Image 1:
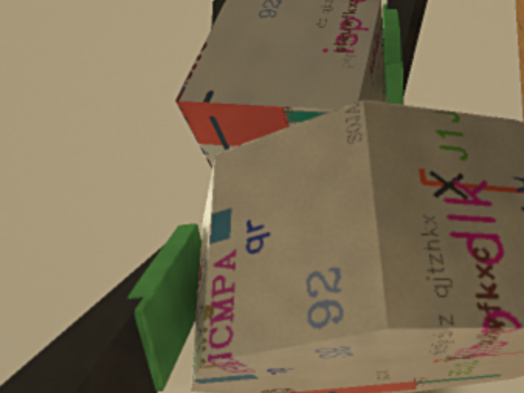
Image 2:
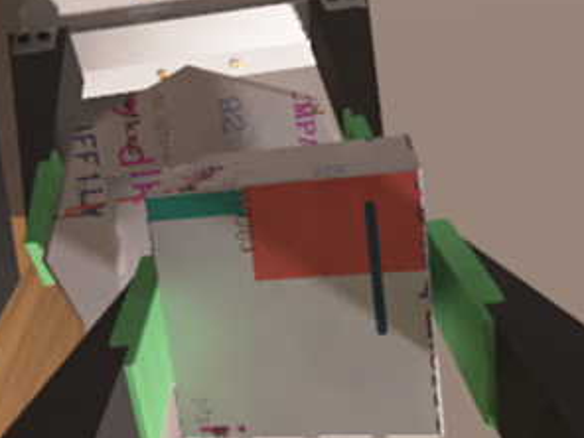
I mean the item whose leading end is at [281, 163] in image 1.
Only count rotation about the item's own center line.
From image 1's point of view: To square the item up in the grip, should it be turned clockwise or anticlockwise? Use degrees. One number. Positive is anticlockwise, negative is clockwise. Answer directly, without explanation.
0
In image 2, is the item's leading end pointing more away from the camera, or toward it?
away
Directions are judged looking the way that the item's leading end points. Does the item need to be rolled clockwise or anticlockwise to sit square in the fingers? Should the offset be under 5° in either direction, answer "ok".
ok
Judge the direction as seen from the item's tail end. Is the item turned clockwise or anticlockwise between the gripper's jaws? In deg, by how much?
0°
